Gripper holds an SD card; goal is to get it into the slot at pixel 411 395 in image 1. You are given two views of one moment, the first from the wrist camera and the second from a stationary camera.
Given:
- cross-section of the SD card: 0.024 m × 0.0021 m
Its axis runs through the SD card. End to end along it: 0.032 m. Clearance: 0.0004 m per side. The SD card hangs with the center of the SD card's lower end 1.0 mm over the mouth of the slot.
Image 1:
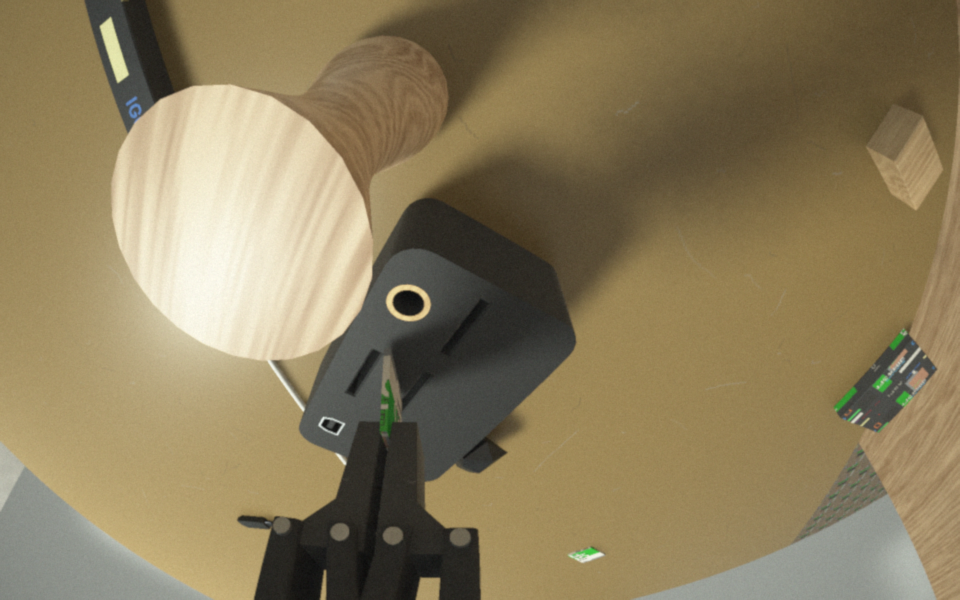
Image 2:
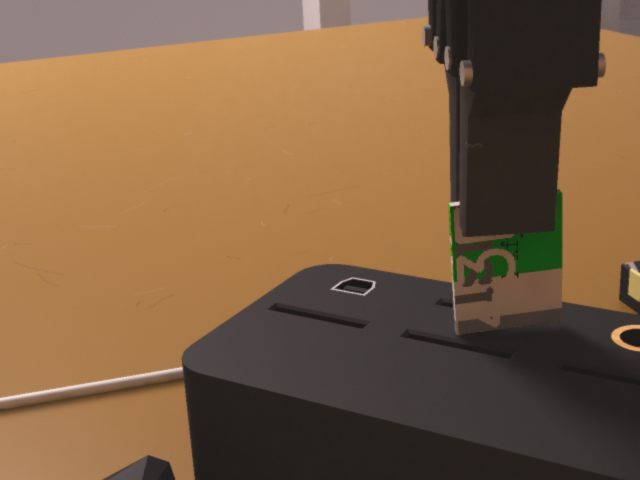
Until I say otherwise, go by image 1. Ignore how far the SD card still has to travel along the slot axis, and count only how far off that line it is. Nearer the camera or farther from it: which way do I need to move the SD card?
Farther from it.
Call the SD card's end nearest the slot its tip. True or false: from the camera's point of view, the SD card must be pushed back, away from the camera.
True
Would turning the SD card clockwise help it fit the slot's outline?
Yes.
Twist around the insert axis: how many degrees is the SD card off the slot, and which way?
34°, counterclockwise
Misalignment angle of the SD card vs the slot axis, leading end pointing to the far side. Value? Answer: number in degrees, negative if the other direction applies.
-2
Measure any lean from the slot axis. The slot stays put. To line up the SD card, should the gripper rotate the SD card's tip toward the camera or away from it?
Rotate the tip 2° away from the camera.
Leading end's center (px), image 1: (393, 372)
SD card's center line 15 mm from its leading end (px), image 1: (392, 407)
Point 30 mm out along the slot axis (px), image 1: (402, 465)
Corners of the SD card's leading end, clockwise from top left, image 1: (384, 347), (390, 347), (401, 394), (395, 394)
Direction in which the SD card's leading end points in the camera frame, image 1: [-0.11, -0.62, 0.77]
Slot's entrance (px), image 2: (457, 343)
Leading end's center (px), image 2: (508, 326)
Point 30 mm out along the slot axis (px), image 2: (457, 215)
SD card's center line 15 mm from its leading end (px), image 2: (506, 268)
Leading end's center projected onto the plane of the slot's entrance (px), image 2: (508, 330)
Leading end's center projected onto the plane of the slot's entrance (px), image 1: (393, 370)
